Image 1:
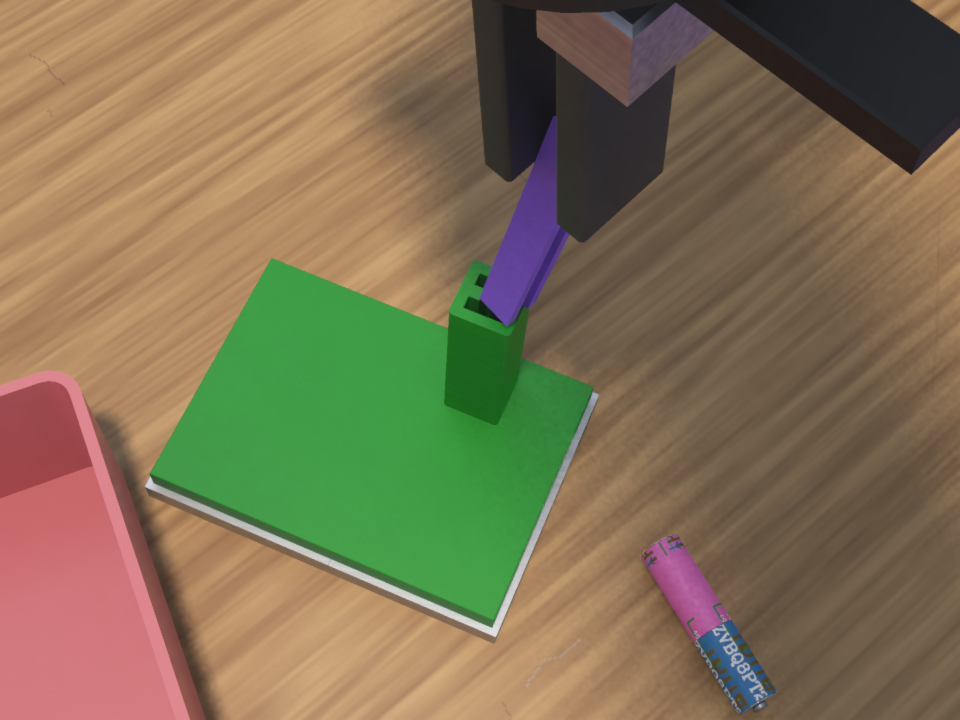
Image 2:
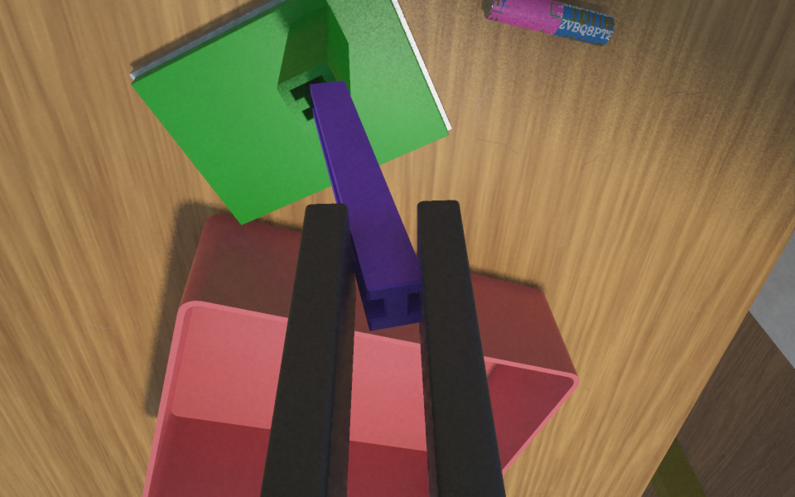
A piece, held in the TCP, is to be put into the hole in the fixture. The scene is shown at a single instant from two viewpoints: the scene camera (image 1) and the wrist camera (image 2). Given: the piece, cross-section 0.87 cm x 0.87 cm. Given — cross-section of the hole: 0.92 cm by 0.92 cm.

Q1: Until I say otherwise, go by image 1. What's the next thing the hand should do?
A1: Swing the piece's back end 7.0 degrees left and 4.5 degrees to the far side, pivoting on its leading end. Twist it 22.9 degrees counterclockwise, as seen from its back end. Move the piece 3.5 mm left and 1.6 mm to the far side. Then slide it straight in.
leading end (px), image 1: x=507, y=301
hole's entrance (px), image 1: x=491, y=297
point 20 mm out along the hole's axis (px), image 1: x=496, y=252
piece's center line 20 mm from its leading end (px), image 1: x=524, y=263
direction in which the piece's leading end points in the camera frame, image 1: [-0.16, 0.34, 0.93]
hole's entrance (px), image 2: x=314, y=98
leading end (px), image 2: x=328, y=98
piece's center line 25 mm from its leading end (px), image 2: x=343, y=142
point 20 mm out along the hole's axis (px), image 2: x=311, y=134
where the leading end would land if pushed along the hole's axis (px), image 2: x=328, y=94
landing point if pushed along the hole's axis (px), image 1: x=506, y=306
